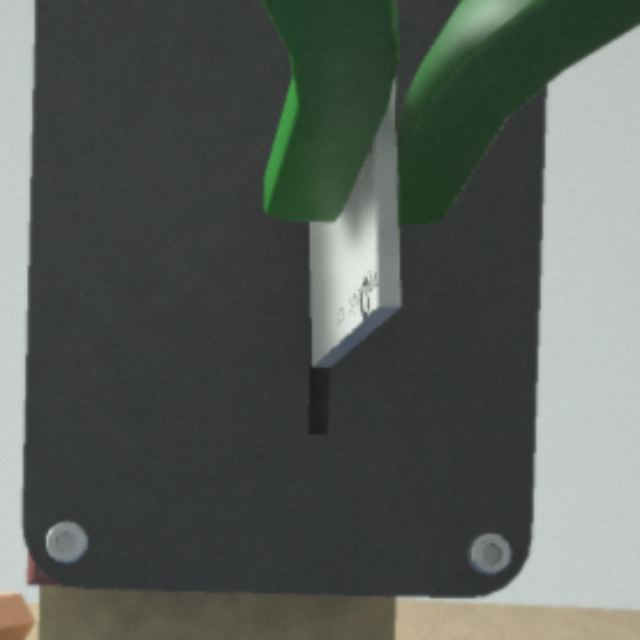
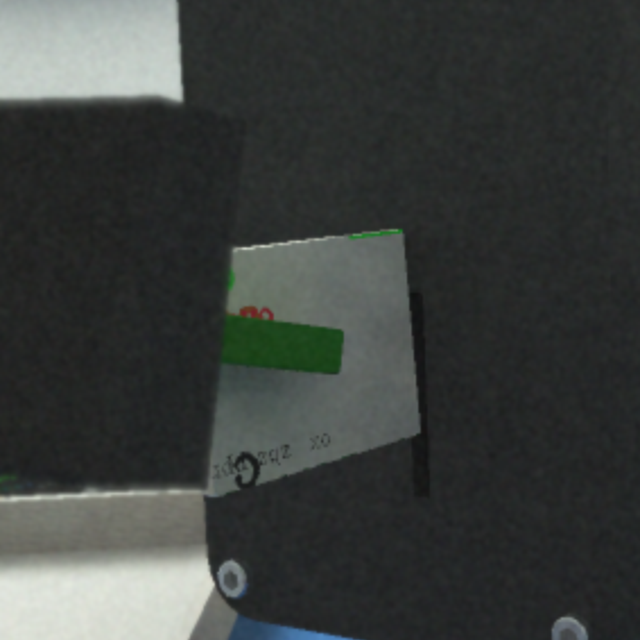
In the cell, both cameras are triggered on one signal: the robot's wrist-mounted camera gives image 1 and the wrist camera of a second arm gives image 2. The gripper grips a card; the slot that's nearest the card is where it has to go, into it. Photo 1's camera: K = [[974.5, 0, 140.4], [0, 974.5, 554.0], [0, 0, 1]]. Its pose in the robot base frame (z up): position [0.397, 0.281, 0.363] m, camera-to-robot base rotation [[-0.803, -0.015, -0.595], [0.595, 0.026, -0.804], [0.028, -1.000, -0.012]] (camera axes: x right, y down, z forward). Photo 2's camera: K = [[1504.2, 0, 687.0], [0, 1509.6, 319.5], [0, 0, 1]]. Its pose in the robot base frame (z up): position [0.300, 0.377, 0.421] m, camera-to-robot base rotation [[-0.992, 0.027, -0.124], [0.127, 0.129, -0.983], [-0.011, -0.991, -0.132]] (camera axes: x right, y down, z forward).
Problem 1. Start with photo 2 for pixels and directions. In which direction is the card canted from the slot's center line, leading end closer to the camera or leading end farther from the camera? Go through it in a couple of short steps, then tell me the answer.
Leading end at [405, 332]
20 mm back along its center line: [282, 358]
If it were straight, that would be at [287, 356]
The difference has a component of 4.9 px farther from the camera
At about 7.15 px/mm, that's 4.9 / 7.15 = 0.7 mm
Its rear end leans asin(0.7 / 20) = 2° that way, so its leading end points closer to the camera
Answer: closer
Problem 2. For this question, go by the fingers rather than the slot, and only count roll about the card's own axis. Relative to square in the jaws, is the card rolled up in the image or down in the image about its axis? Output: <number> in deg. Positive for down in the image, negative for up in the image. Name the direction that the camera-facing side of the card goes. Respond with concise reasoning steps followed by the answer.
Across its leading end, its midline runs from [396, 229] to [414, 433]
Square in the fingers, that would run from [401, 229] to [410, 432]
So it's rolled about 3° up in the image
Answer: -3
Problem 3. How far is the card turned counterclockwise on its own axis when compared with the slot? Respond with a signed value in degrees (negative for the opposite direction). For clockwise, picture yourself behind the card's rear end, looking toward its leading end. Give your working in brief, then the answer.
Across its leading end, its midline runs from [396, 229] to [414, 433]
Matched to the slot, that would run from [401, 229] to [410, 432]
So it's rolled about 3° counterclockwise
Answer: 3
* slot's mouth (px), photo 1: [321, 333]
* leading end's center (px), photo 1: [318, 266]
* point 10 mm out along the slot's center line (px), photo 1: [340, 313]
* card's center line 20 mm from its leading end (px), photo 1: [355, 212]
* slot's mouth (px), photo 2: [418, 395]
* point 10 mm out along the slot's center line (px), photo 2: [363, 410]
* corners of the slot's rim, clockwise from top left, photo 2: [406, 292], [423, 293], [430, 497], [413, 495]
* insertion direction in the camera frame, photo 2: [0.46, -0.12, 0.88]
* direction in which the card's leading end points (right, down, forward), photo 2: [0.49, -0.13, 0.86]
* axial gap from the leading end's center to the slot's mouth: 0.9 mm
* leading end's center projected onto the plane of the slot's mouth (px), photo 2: [410, 331]
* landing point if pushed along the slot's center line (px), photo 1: [316, 269]
